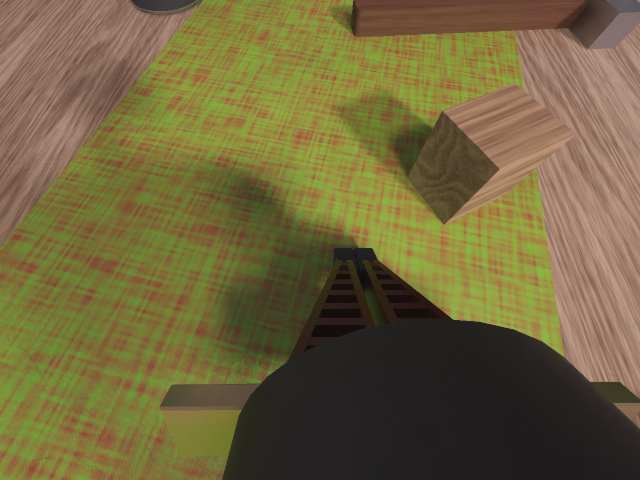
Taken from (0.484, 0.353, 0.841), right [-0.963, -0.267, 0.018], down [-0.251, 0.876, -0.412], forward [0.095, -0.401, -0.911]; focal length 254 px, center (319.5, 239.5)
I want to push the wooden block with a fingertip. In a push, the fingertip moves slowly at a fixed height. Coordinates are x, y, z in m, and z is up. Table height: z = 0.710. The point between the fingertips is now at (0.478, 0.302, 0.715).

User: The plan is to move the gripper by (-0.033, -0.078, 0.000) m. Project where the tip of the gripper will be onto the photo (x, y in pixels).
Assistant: (429, 161)

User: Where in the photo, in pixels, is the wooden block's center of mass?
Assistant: (476, 159)

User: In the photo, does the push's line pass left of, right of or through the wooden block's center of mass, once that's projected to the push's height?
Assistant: Left of it

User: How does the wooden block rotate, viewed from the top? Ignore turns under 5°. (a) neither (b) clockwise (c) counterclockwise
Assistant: b

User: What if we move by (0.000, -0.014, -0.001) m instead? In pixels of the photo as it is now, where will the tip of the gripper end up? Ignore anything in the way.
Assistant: (358, 235)

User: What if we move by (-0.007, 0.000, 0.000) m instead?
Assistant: (365, 261)

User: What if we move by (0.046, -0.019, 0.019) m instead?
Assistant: (277, 187)
